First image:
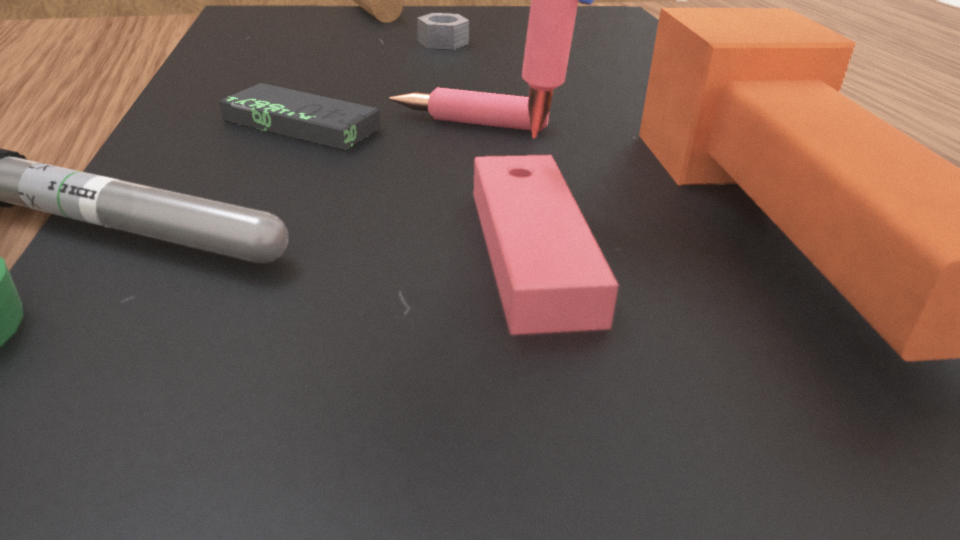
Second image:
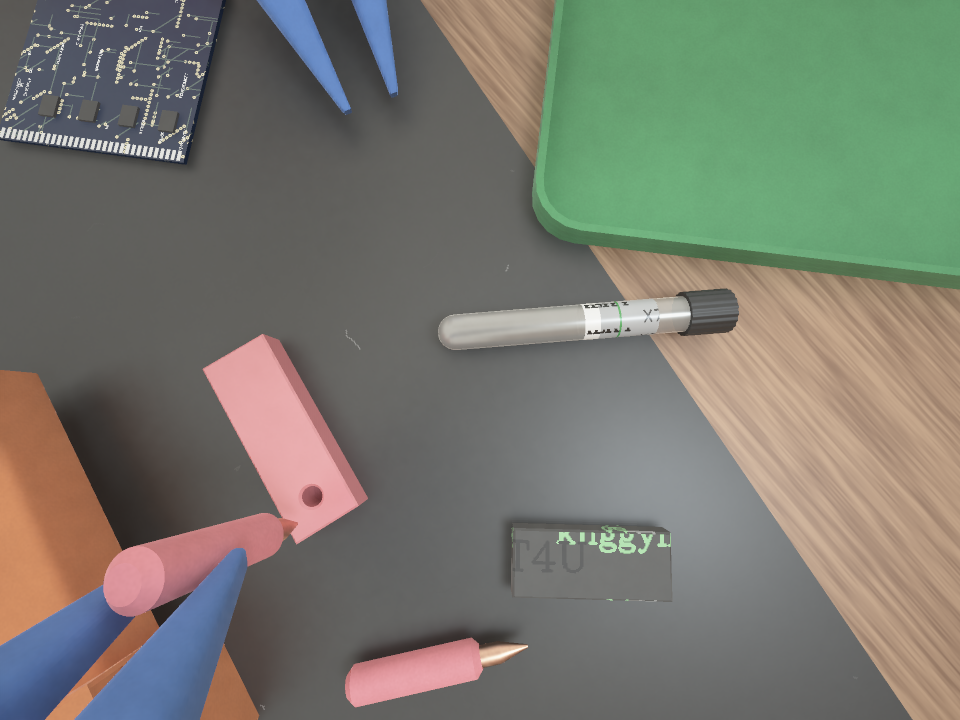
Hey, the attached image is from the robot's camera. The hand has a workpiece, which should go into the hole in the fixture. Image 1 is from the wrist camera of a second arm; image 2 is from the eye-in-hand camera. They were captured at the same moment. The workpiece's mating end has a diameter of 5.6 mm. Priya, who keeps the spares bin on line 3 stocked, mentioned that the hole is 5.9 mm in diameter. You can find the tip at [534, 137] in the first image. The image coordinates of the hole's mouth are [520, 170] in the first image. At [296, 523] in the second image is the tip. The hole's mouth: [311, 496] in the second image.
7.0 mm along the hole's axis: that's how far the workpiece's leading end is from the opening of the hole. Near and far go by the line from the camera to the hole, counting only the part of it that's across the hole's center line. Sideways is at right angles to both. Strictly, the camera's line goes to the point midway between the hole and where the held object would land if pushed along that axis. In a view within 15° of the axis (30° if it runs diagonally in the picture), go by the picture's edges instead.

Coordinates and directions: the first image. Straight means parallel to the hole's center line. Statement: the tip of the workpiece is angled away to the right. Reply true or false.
false
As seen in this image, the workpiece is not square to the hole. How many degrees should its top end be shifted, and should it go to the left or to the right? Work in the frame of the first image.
3.3 degrees, to the left
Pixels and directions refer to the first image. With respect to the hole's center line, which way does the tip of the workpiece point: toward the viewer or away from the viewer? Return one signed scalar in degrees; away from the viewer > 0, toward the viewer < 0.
5.5
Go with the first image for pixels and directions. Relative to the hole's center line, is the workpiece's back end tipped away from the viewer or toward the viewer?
toward
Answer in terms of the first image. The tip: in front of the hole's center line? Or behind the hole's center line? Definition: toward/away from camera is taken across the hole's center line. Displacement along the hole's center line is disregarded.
behind
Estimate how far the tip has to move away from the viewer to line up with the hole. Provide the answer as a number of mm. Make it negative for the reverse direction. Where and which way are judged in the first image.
-5.1
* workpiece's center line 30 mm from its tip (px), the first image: [552, 17]
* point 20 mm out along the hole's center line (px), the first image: [526, 93]
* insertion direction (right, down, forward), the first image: [-0.03, 0.83, 0.56]
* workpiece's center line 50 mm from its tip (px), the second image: [138, 579]
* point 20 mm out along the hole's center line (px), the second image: [279, 512]
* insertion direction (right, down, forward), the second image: [0.00, 0.12, 0.99]
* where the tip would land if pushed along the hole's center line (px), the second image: [306, 517]
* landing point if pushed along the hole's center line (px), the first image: [532, 162]
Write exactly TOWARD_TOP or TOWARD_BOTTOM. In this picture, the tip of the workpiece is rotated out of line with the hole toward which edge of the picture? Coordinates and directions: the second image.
TOWARD_BOTTOM
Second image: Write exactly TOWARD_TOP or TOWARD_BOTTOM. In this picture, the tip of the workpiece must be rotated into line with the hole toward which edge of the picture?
TOWARD_TOP
